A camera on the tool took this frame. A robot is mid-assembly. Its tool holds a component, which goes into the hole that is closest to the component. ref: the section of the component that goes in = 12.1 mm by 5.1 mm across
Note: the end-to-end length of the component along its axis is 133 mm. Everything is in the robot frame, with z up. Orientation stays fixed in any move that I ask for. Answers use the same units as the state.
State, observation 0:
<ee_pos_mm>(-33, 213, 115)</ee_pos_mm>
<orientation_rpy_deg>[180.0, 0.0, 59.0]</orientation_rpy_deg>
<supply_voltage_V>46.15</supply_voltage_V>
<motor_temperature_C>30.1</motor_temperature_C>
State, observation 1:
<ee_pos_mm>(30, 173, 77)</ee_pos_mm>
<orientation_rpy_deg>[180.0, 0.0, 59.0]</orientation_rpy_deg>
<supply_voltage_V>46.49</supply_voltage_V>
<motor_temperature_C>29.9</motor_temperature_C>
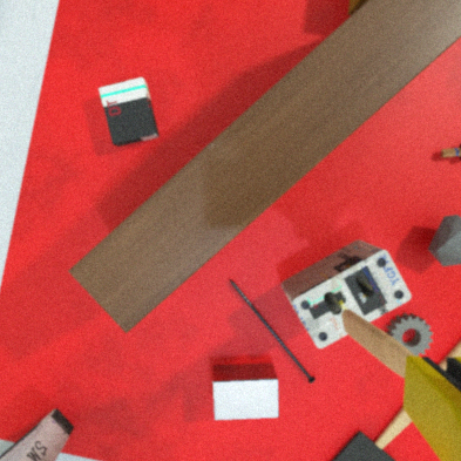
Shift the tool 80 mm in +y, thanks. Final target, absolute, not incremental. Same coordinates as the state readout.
(30, 253, 77)
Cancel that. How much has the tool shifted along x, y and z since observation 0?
(63, -40, -38)
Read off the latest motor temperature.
29.9 C
